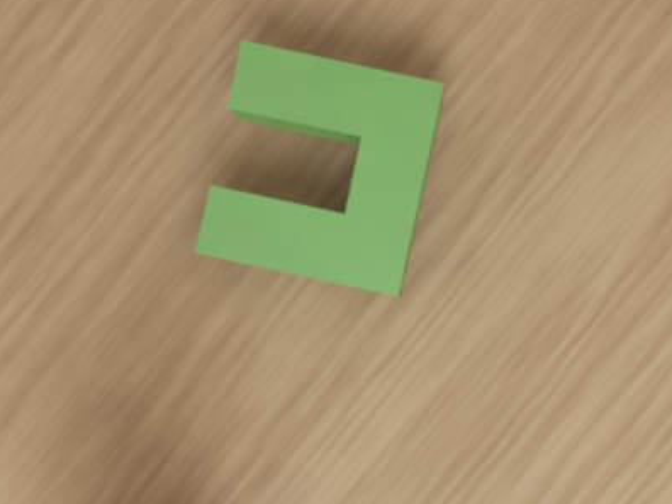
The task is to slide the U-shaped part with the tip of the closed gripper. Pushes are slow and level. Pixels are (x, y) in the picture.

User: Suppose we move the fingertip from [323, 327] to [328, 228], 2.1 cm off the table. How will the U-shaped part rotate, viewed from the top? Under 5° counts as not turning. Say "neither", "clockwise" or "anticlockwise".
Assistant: neither
